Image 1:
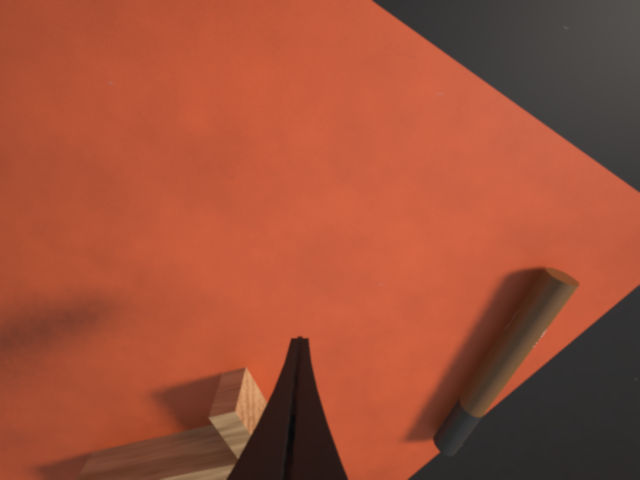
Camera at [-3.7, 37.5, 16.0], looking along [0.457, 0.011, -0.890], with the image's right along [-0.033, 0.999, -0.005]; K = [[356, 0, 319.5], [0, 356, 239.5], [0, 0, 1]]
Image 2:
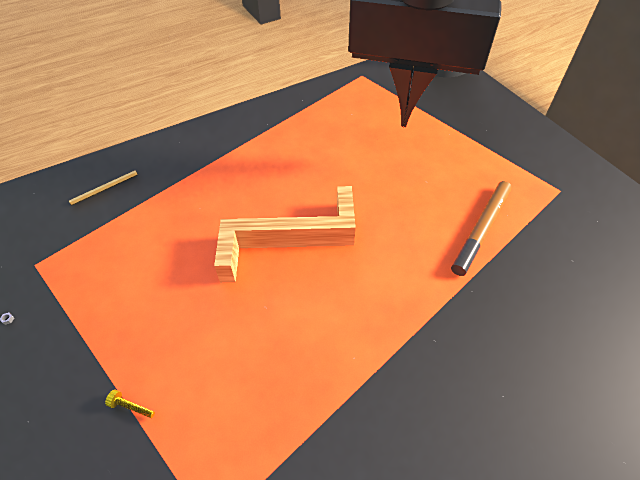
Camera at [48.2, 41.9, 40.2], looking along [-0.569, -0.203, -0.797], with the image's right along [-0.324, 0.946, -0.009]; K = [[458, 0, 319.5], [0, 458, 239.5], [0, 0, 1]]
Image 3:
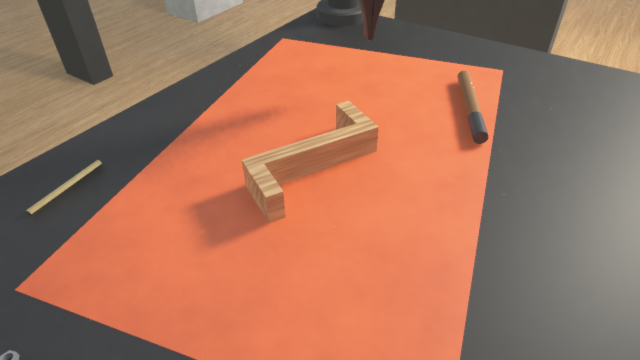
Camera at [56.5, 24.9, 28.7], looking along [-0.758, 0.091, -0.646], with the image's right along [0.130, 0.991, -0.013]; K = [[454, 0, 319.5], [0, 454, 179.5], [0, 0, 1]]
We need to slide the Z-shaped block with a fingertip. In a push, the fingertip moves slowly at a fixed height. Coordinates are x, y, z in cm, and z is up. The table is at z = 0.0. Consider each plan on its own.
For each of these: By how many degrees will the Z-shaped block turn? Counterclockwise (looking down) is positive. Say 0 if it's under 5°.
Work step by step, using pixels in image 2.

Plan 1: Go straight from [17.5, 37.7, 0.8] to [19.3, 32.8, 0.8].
Center of mass: [288, 232]
Path: [378, 235] to [330, 236]
Looking along the push, its line passes 0.1 cm left of the center of mass.
That leaves almost no lever to turn it.
Answer: 0

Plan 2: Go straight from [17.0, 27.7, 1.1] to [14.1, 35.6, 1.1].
Center of mass: [288, 232]
Path: [294, 208] to [367, 206]
Looking along the push, its line passes 3.8 cm left of the center of mass.
Pushing on the left turns it clockwise.
Answer: -13

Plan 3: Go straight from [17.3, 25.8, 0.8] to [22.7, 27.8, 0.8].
Center of mass: [288, 232]
Path: [277, 208] to [276, 248]
Looking along the push, its line passes 1.3 cm right of the center of mass.
Pushing on the right turns it counterclockwise.
Answer: 21
